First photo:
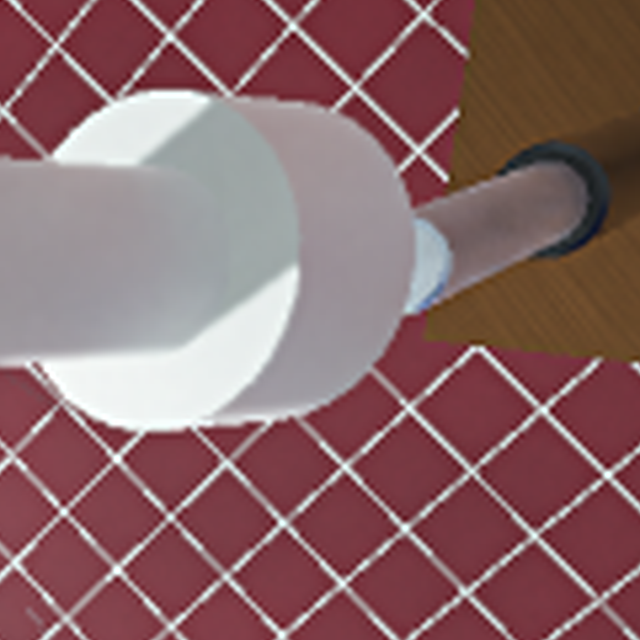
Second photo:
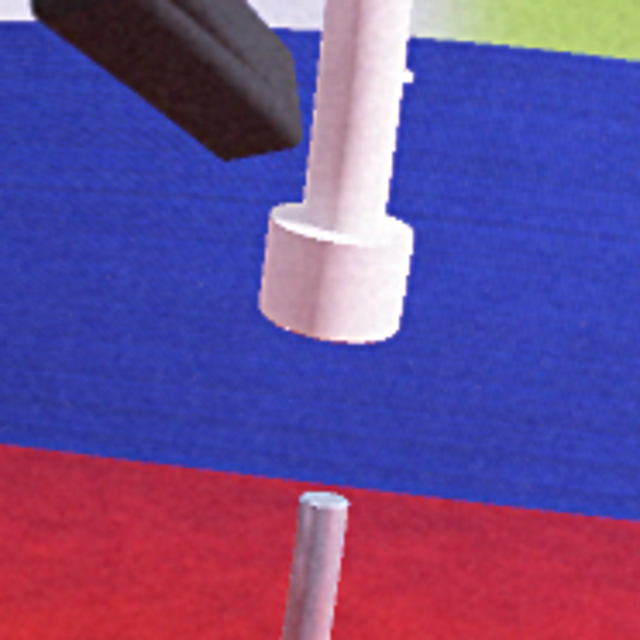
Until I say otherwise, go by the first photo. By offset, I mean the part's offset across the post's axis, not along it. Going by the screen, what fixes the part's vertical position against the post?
Bring it lower

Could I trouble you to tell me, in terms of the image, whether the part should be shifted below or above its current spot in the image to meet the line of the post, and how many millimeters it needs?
Below, 3.0 mm

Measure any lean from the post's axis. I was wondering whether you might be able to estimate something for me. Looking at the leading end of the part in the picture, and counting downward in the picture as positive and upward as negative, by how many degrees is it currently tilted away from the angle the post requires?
+11°

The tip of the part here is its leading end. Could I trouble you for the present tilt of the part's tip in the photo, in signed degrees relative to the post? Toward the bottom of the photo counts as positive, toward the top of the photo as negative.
+11°

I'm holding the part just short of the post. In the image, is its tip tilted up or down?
Down

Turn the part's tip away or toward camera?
away
